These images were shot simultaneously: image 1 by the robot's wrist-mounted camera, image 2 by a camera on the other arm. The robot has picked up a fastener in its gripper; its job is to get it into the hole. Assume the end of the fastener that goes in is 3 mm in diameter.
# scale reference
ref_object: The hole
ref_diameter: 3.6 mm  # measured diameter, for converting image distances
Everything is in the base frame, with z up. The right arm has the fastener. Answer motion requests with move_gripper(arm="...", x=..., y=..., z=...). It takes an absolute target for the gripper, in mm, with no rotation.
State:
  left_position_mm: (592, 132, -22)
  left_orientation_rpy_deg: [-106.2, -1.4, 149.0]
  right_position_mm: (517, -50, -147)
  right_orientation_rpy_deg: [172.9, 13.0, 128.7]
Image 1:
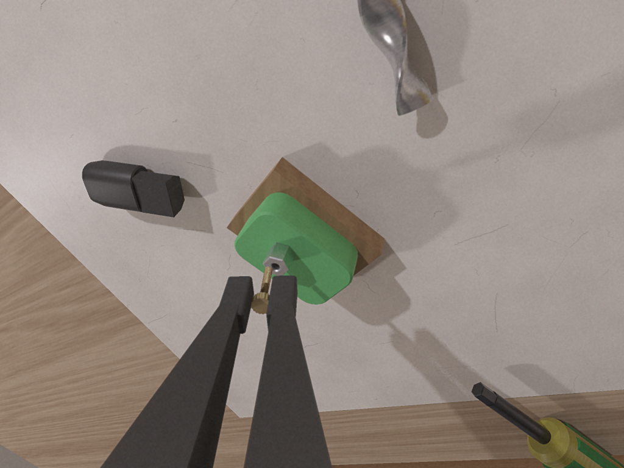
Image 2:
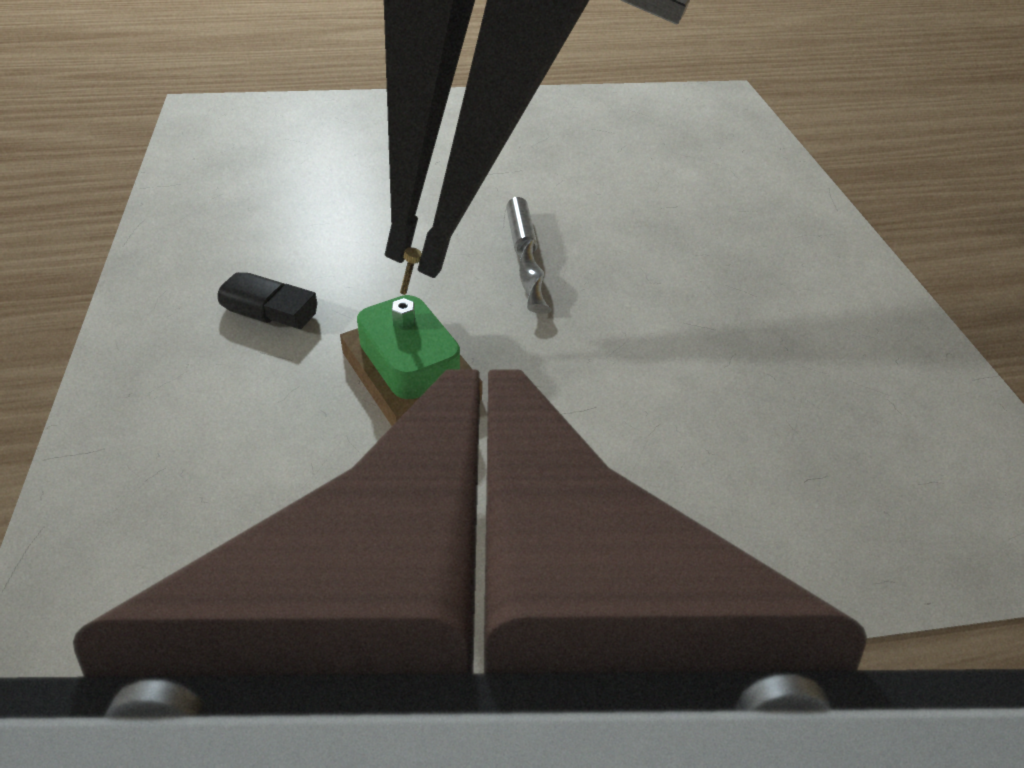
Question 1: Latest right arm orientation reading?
[172.9, 13.0, 128.7]
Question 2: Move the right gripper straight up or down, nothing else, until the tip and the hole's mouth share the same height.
move_gripper(arm="right", x=517, y=-50, z=-152)
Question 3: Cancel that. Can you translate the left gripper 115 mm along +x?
move_gripper(arm="left", x=707, y=132, z=-22)
